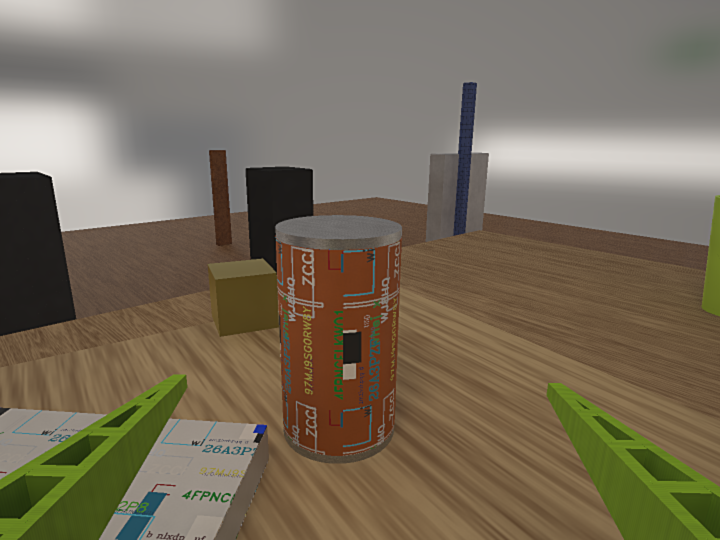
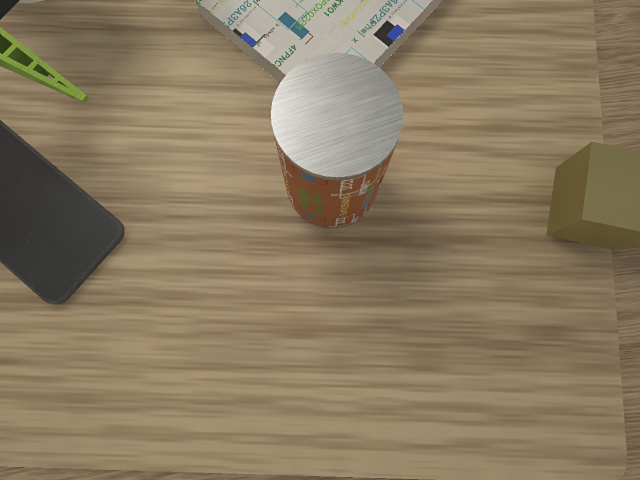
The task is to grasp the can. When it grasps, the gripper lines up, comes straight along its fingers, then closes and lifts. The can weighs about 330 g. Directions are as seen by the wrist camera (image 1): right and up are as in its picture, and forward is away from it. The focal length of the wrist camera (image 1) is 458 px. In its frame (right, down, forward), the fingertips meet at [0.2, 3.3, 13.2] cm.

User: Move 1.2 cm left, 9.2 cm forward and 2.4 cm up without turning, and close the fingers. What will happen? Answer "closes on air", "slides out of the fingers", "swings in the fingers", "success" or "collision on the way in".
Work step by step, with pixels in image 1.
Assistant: Open fingertips: [232, 286] and [444, 290]
Their height above the table: 9.6 cm
Way in: clear.
The fingers overlap it by 0.8 cm from their tips.
They meet a corner or a slope.
That's too steep for friction to hold.
Answer: slides out of the fingers
